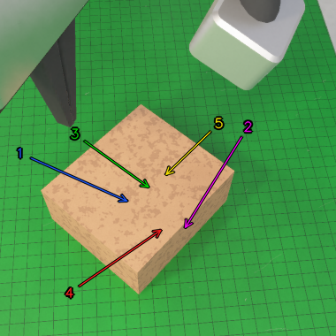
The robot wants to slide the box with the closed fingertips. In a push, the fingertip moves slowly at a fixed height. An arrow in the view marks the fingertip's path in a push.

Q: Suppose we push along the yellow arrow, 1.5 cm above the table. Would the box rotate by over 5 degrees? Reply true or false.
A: false
